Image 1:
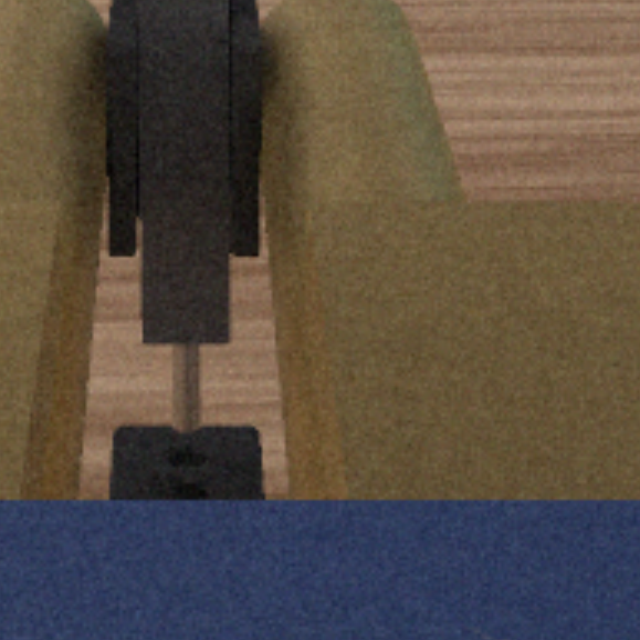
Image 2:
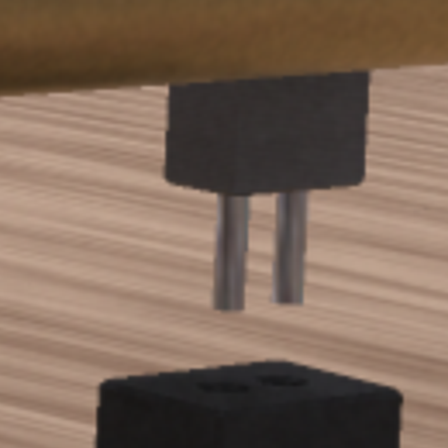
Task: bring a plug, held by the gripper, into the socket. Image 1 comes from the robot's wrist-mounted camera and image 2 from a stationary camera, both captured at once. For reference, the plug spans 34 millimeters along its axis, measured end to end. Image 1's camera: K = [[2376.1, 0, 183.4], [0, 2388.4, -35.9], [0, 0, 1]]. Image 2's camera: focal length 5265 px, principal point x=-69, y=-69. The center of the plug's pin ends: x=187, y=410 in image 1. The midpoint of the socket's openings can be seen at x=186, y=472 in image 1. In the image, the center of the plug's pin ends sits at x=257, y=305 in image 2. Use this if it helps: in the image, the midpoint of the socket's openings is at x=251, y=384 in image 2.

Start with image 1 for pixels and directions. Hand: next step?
It's lined up and straight, so guide it straight in.
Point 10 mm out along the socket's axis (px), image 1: x=186, y=343
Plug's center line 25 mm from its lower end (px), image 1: x=183, y=76
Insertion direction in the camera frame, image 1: [0.00, 0.97, 0.26]
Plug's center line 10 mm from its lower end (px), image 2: x=266, y=143
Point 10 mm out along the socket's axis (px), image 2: x=262, y=222
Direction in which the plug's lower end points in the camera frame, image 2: [-0.05, 0.99, 0.10]
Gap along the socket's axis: 0.0049 m
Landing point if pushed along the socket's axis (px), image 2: x=252, y=384
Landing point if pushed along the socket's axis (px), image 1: x=187, y=472
